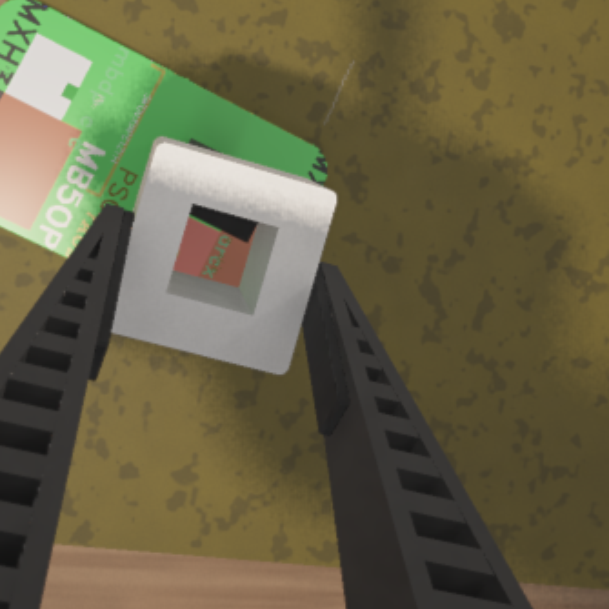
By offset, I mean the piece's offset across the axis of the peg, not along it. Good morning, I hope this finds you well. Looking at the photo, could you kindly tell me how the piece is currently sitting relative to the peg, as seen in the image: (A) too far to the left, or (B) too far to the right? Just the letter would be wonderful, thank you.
A
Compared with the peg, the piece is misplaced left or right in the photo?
Left
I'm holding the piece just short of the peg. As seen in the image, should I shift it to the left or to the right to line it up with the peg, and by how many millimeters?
To the right, 5.1 mm
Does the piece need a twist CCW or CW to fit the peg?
It needs an 11° twist CW.
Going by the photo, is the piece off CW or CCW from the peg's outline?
It's off 11° CCW.
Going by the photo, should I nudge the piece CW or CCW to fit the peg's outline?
Nudge it 11° CW.
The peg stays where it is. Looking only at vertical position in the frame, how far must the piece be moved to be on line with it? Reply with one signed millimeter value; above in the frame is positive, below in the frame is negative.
+8.1 mm
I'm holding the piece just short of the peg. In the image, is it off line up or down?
down
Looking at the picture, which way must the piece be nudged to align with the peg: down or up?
Up
